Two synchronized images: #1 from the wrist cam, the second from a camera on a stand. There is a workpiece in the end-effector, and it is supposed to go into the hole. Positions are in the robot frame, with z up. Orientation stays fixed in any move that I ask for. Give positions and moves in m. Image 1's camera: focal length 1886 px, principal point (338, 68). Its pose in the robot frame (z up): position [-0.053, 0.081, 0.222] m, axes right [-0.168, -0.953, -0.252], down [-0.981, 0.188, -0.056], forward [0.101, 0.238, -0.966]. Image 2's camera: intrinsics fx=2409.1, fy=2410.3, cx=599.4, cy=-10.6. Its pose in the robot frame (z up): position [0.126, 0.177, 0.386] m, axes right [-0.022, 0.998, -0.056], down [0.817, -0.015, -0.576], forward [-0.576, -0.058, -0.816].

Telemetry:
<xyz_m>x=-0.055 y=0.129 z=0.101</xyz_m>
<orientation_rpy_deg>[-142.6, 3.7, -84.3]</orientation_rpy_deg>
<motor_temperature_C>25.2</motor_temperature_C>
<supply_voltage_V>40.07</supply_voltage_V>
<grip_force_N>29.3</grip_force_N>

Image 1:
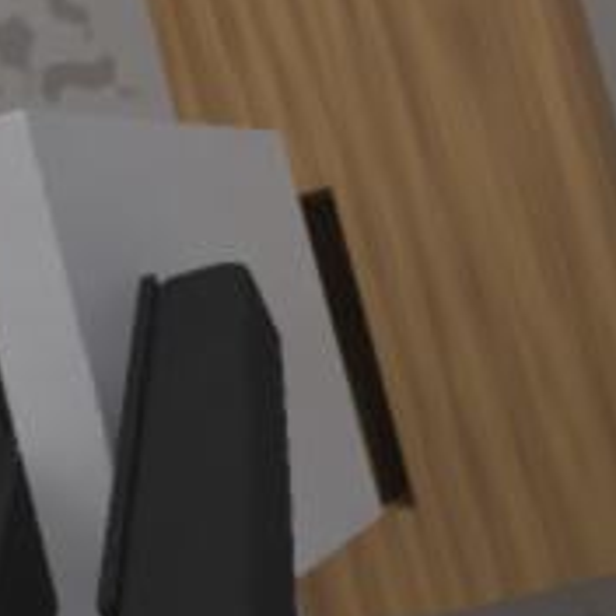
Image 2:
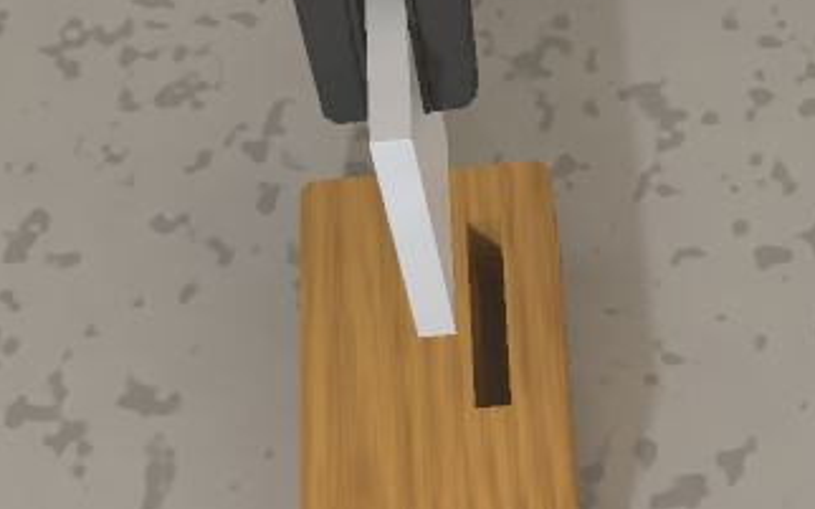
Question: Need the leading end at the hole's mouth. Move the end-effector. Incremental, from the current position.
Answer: x=-0.004 y=0.005 z=-0.034
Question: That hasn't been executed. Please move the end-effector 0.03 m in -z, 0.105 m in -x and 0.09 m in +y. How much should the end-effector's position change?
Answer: x=-0.105 y=0.090 z=-0.030
